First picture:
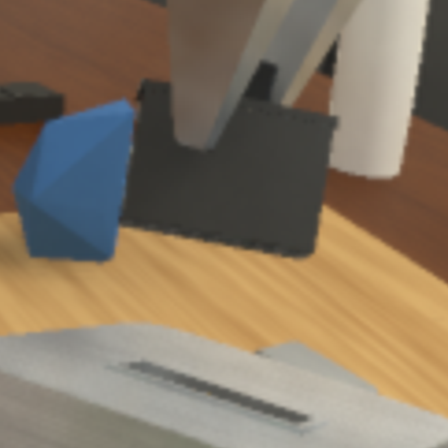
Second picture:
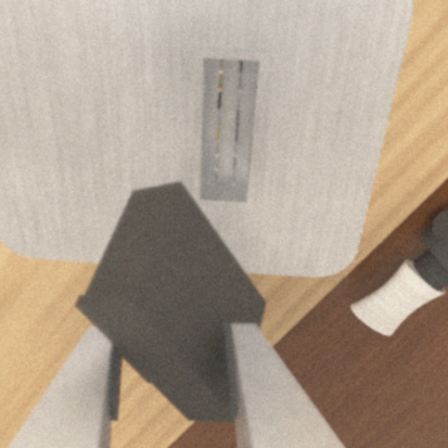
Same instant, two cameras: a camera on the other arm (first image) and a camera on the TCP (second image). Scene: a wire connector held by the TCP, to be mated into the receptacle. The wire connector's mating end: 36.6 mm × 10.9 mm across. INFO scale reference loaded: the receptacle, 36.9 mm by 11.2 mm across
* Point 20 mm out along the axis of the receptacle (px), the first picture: (242, 287)
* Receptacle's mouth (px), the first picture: (216, 391)
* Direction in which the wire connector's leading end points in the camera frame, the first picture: [-0.17, 0.99, 0.05]
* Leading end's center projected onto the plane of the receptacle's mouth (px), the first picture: (181, 375)
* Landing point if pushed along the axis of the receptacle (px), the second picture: (211, 167)
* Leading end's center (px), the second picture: (203, 248)
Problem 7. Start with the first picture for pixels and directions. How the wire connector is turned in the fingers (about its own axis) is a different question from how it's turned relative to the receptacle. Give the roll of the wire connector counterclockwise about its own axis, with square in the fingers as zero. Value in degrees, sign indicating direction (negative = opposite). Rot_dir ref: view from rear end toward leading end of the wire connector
31.2
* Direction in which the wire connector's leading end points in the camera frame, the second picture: [0.27, -0.73, 0.63]
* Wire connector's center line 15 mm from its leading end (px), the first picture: (227, 162)
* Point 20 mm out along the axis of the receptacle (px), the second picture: (222, 192)
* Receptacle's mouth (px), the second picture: (227, 135)
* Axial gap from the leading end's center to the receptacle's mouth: 27 mm
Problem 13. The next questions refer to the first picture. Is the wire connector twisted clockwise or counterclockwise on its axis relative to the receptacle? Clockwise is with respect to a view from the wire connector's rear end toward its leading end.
Counterclockwise
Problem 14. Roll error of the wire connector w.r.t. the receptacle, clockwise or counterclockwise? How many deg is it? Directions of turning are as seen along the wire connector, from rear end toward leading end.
Counterclockwise, 28.9°
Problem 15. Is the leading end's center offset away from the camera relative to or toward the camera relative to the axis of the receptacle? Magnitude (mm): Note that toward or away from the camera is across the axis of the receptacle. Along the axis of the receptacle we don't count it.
Away, 6 mm
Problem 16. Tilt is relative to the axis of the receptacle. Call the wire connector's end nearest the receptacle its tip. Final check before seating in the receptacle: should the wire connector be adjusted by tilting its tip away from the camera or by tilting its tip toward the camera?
It should be adjusted by tilting its tip 13.9° away from the camera.
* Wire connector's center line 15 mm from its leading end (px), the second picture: (182, 311)
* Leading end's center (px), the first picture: (215, 239)
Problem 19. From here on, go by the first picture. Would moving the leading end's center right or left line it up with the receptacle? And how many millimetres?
Right, 7 mm
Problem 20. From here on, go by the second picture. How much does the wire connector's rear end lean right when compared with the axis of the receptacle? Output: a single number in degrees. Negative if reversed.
-10.9
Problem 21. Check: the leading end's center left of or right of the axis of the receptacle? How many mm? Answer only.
Left, 3 mm
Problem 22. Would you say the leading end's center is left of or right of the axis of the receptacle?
Left
